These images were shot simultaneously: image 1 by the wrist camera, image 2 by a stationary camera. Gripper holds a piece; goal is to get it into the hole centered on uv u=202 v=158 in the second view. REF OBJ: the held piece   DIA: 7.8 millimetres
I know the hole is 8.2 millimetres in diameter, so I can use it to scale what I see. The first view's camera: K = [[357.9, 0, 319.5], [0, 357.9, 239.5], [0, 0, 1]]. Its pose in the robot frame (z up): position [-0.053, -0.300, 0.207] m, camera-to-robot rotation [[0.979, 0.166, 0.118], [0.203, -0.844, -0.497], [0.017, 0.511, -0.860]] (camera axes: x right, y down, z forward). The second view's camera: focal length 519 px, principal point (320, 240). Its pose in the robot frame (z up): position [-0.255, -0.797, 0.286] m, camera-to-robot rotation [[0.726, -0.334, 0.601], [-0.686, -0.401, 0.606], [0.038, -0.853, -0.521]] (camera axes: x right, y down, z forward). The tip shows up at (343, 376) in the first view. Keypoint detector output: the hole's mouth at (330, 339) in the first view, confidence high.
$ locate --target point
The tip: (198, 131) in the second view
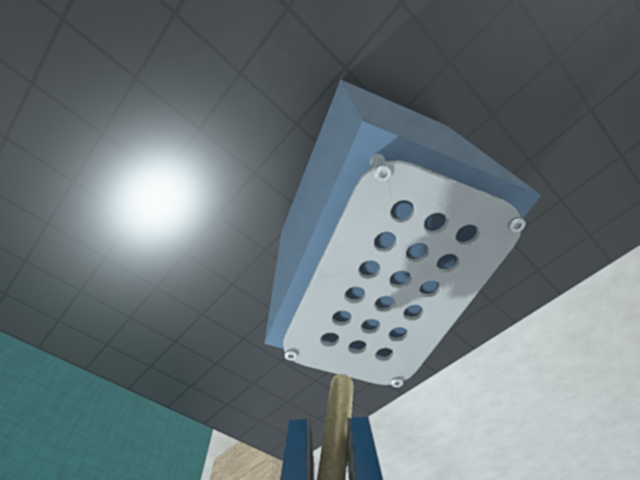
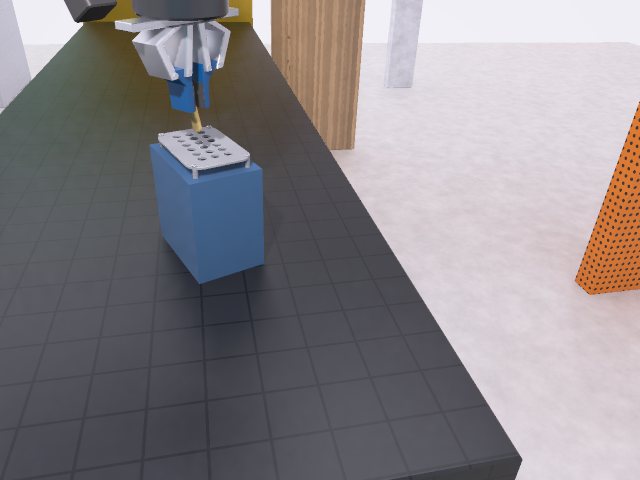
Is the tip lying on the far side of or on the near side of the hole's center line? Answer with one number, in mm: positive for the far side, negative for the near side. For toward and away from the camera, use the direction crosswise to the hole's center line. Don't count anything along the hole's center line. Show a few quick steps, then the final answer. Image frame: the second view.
The second view: tip at (198, 131), hole at (202, 158)
The first view: tip at (343, 376), hole at (330, 339)
Let g be the gap along the axis, d the offset away from the second view's camera, and s the offset to the right in the second view
s ≈ -1.3 mm
In the second view it looks 23.8 mm out along the axis: 0.92 g + 0.38 d = 23.8
In the first view it looks 12.8 mm out along the axis: 0.72 g - 0.48 d + 0.49 s = 12.8
Solving: g = 23.1 mm, d = 6.7 mm
Answer: 6.7
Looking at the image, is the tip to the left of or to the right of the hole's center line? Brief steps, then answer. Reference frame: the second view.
Tip at (198, 131), hole at (202, 158)
Gap along the axis ≈ 23.0 mm
Pushed straight in, it lands at (200, 155)
Its miss has a component of 1.4 px left
Scale that way ≈ 1.12 px/mm
Offset = 1.4 / 1.12 = 1.2 mm
Answer: left
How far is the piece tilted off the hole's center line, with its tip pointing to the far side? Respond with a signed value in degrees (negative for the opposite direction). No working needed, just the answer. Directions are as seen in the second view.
4
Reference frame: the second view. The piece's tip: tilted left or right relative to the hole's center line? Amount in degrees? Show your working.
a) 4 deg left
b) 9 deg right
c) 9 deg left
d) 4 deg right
Tip at (198, 131)
10 mm back along its center line: (195, 121)
If it were straight, that would be at (197, 120)
The difference has a component of 1.8 px left
At about 1.16 px/mm, that's 1.8 / 1.16 = 1.6 mm
Its back end leans asin(1.6 / 10) = 9° that way, so its tip points right
Answer: b
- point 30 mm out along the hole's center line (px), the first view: (333, 405)
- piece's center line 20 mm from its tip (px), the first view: (336, 429)
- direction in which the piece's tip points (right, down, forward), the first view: [0.15, -0.46, 0.87]
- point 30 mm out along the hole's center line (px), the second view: (199, 126)
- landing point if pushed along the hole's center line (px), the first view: (338, 329)
